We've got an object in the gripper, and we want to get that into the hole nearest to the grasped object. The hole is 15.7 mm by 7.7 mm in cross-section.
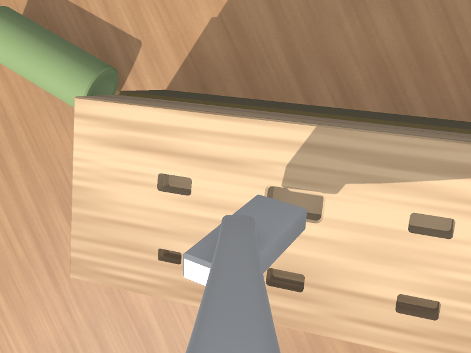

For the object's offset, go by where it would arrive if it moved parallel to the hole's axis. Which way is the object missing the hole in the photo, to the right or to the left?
It's missing it to the left.
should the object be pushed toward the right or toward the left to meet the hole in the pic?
toward the right
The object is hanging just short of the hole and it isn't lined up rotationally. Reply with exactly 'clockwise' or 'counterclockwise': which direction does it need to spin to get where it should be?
counterclockwise
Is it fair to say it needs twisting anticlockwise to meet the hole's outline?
Yes
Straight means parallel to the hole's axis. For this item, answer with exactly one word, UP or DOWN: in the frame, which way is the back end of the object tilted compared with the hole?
DOWN
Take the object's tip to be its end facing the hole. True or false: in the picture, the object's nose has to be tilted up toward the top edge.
False
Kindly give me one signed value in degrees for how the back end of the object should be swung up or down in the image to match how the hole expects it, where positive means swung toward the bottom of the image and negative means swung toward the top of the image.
-12.7°
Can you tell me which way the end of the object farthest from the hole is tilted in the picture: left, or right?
Left
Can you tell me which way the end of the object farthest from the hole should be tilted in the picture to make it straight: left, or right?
Right
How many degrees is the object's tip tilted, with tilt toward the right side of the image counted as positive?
13.4°
